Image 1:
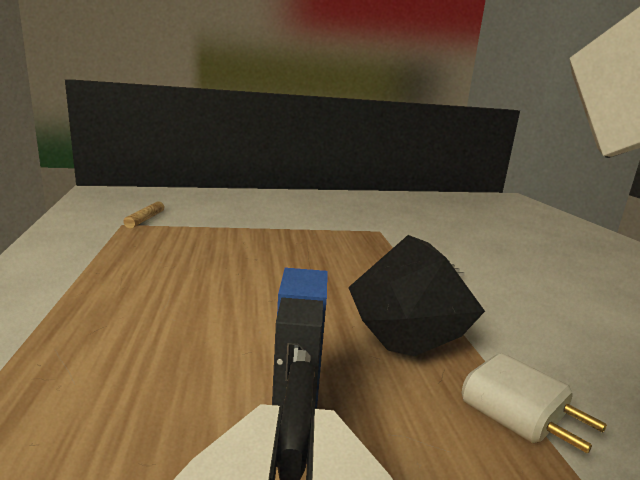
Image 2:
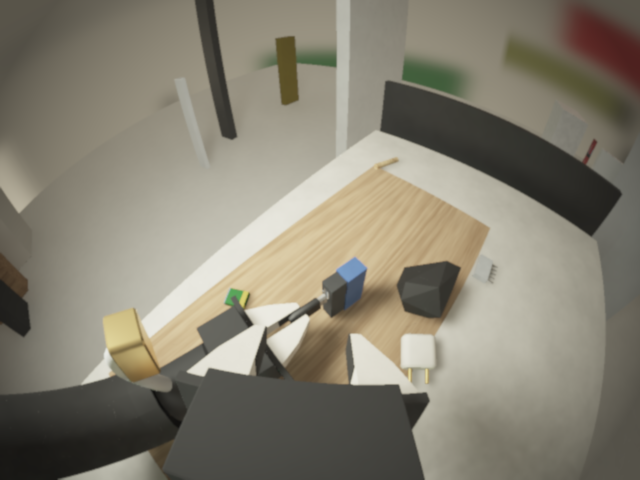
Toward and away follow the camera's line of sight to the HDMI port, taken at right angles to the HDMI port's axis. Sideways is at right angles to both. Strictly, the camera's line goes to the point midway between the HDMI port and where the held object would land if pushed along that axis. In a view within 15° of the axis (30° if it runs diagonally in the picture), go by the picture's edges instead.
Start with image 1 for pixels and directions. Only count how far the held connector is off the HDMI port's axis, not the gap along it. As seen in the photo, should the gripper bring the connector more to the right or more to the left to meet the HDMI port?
It should bring it more to the left.
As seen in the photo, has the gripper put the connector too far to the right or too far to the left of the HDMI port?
It has put it too far to the right.
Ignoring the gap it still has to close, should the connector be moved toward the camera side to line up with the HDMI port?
No
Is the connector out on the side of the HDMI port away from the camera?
No
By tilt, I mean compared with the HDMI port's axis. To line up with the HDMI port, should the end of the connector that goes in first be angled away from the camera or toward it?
away
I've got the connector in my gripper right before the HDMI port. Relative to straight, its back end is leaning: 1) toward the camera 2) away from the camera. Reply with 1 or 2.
2
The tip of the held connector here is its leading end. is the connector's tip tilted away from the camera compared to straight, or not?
no
